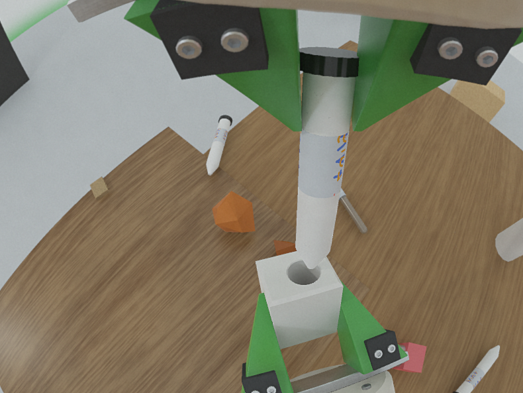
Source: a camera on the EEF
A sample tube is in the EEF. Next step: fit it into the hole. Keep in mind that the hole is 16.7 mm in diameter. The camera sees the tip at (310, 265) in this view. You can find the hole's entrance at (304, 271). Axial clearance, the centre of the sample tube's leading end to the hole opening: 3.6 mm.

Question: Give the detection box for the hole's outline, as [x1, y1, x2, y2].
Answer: [287, 259, 320, 284]
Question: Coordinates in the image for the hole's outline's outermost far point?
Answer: (304, 259)
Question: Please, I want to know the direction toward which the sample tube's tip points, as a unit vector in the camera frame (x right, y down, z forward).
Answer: [-0.03, 0.71, 0.71]
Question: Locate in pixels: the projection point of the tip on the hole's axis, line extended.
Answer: (303, 266)
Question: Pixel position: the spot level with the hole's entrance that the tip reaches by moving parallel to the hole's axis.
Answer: (310, 270)
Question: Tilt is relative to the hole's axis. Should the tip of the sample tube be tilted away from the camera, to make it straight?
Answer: No
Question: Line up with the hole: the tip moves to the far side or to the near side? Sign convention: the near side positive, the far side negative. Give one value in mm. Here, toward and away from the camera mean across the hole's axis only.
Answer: 0.3
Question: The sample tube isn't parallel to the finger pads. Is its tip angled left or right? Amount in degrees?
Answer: 4° left
